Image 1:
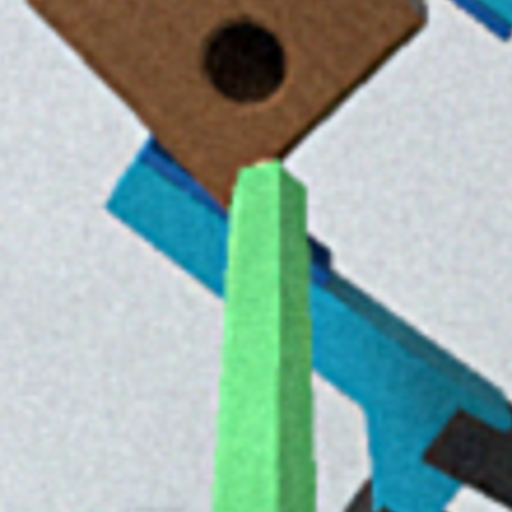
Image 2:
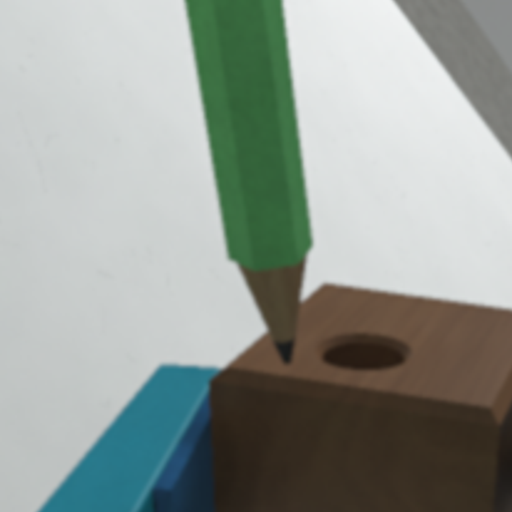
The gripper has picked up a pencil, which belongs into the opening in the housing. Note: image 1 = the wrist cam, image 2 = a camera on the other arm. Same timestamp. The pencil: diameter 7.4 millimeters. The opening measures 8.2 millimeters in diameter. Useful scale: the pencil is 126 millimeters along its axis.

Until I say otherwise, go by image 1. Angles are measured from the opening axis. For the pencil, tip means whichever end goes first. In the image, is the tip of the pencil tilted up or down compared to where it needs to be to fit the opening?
up

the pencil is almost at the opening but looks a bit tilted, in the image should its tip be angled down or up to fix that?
its tip should be angled down.

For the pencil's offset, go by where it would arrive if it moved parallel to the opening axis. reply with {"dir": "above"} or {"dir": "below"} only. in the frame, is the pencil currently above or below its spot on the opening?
{"dir": "below"}

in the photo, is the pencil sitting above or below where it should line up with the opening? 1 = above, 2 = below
2

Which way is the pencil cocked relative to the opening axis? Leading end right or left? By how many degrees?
Left, 3°

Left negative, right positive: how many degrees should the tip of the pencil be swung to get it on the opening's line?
3°
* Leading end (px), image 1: (269, 159)
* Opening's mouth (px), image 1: (245, 64)
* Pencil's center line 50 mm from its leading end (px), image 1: (266, 357)
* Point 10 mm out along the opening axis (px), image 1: (237, 75)
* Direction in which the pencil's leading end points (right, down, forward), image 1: [-0.10, -0.48, 0.87]
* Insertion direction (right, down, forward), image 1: [-0.04, -0.34, 0.94]
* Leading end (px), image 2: (287, 362)
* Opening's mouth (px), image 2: (363, 351)
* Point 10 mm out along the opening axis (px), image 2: (366, 255)
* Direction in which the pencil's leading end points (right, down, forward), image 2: [0.02, 0.86, 0.51]
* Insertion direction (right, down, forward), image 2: [-0.08, 0.92, 0.38]
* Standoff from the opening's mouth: 1.3 mm
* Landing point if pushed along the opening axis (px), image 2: (287, 375)
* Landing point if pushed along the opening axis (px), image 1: (270, 157)

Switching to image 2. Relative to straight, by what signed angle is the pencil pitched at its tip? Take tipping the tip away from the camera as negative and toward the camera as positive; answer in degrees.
-7°

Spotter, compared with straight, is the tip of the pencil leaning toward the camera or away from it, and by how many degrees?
Away from the camera, 7°

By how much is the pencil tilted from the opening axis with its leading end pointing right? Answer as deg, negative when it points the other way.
7

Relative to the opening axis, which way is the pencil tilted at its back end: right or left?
Left
